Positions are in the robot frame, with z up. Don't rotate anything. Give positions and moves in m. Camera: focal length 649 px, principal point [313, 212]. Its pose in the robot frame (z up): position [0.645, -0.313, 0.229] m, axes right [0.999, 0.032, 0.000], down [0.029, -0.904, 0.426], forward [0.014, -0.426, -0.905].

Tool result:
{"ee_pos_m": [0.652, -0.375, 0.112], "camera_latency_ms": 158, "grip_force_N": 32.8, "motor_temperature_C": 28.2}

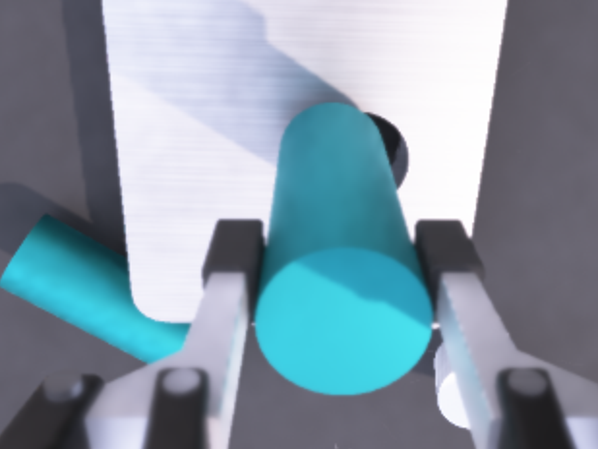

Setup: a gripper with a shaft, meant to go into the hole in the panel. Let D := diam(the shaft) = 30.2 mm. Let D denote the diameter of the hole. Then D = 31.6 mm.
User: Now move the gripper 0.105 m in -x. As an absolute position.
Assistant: [0.547, -0.375, 0.112]
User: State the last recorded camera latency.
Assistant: 158 ms
